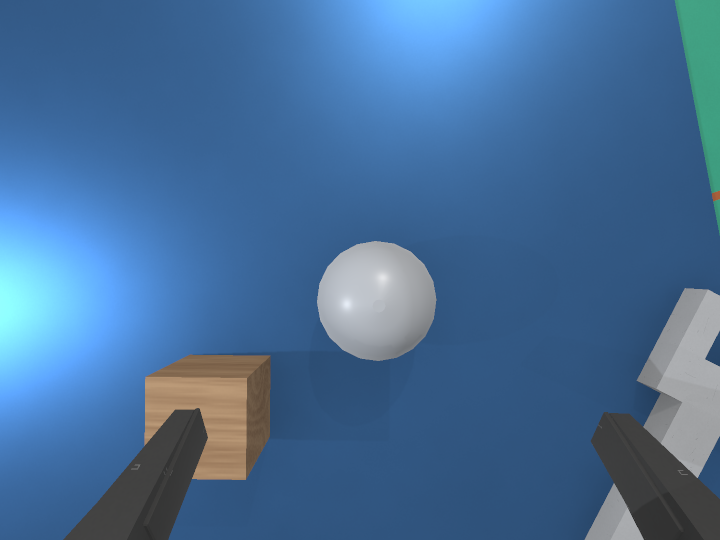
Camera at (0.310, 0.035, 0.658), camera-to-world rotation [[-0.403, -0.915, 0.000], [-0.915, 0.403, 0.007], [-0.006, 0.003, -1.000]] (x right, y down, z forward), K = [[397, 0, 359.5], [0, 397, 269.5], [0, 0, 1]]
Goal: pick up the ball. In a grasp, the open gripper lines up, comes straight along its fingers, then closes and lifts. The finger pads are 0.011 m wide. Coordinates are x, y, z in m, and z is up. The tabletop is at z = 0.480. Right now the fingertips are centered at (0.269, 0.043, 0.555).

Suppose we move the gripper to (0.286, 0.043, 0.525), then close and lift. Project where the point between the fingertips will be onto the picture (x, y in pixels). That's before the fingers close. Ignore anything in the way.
(370, 342)

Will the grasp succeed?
No.

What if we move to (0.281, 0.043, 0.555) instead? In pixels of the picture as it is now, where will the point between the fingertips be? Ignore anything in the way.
(380, 379)

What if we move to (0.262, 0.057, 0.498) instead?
(360, 396)

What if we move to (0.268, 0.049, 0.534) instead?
(375, 406)

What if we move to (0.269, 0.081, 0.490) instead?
(302, 400)
